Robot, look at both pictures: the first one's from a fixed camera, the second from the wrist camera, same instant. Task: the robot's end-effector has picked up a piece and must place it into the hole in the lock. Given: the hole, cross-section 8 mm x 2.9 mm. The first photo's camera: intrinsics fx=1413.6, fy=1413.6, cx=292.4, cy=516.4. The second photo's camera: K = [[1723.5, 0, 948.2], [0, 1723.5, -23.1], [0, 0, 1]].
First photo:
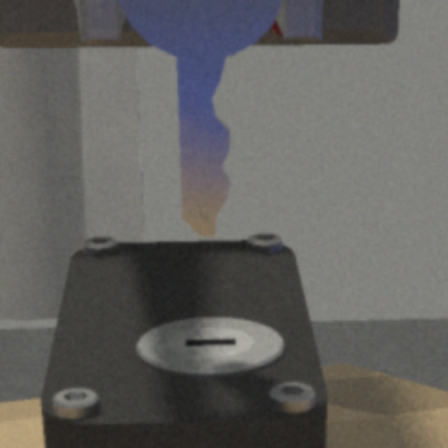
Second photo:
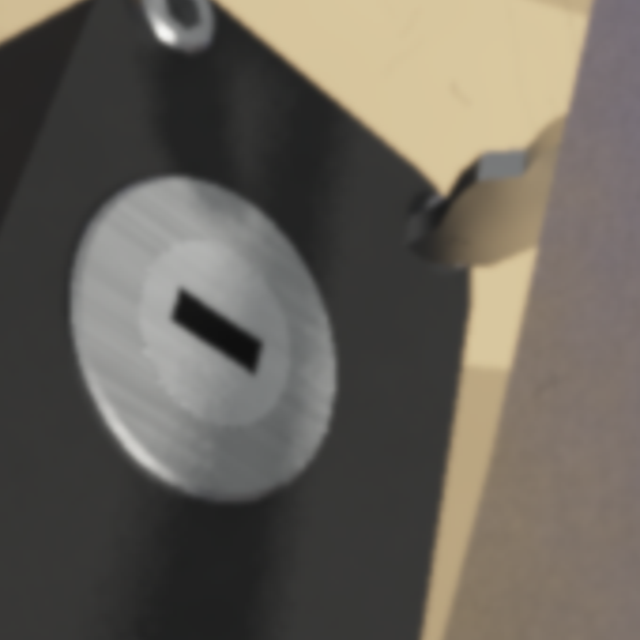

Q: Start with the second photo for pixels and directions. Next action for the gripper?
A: It's lined up and straight, so guide it straight in.
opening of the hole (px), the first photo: (210, 342)
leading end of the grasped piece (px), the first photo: (207, 234)
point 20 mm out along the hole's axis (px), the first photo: (207, 219)
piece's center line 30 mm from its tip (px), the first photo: (202, 29)
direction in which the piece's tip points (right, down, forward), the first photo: [0.00, 0.88, 0.47]
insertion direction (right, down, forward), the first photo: [0.00, 0.88, 0.48]
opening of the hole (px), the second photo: (217, 331)
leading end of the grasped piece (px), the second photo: (418, 240)
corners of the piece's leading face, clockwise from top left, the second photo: (410, 216), (432, 234), (427, 263), (404, 245)
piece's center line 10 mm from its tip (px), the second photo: (539, 185)
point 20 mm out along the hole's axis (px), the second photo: (445, 229)
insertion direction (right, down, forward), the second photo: [-0.88, 0.40, 0.27]
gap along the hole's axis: 17.7 mm
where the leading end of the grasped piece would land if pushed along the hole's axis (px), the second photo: (218, 330)
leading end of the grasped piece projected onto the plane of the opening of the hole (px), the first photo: (210, 342)
